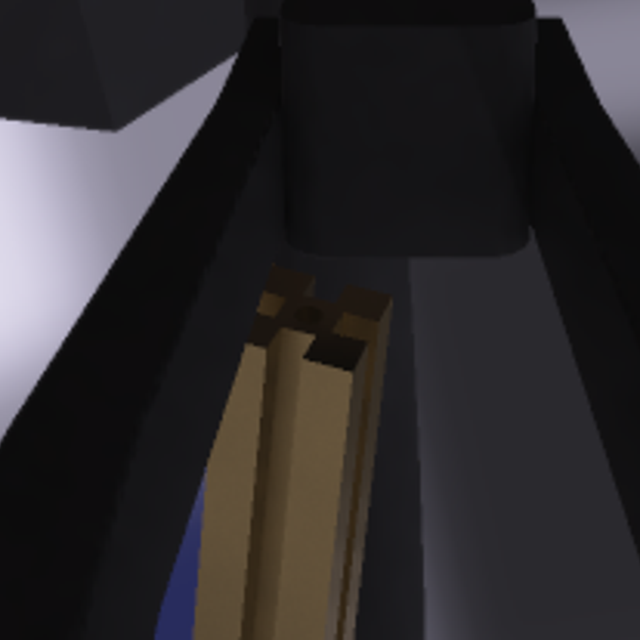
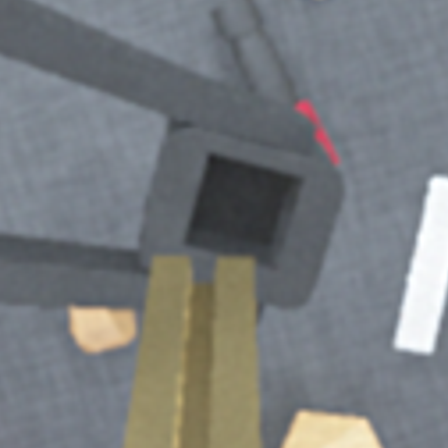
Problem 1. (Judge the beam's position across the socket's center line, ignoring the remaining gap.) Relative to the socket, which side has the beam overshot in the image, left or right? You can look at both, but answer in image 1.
Left
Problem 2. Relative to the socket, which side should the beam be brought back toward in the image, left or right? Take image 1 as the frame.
Right
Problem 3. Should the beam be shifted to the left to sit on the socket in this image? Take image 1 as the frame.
No
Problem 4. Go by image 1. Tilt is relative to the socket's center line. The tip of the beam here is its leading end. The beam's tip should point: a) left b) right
a
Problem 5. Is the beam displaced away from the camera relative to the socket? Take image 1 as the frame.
No
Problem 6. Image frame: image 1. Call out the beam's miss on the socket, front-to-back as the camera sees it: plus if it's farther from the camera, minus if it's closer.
-3.7 mm
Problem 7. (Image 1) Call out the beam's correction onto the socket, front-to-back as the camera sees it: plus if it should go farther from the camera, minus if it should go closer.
+3.7 mm
